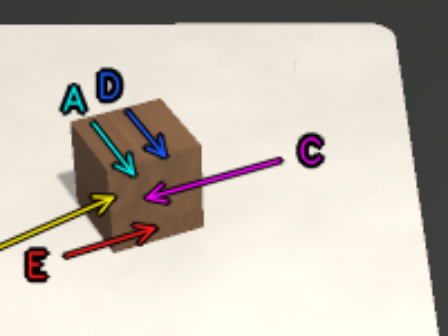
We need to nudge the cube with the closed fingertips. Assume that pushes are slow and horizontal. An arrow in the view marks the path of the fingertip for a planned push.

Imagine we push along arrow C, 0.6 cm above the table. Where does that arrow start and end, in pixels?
From (280, 160) to (147, 197)

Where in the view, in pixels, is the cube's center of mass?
(137, 174)

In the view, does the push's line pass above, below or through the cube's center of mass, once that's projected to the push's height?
Through it

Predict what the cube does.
It slides along with almost no turn.
